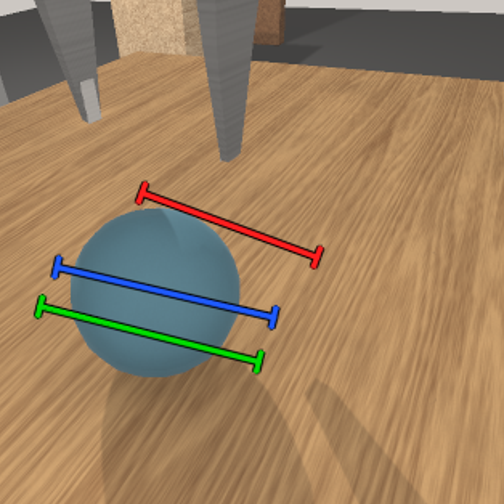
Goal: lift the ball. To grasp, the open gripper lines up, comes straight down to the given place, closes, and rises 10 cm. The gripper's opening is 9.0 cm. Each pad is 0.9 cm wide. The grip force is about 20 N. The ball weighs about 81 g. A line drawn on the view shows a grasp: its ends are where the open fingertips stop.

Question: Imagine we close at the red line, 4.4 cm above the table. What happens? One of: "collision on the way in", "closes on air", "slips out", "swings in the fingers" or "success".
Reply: closes on air
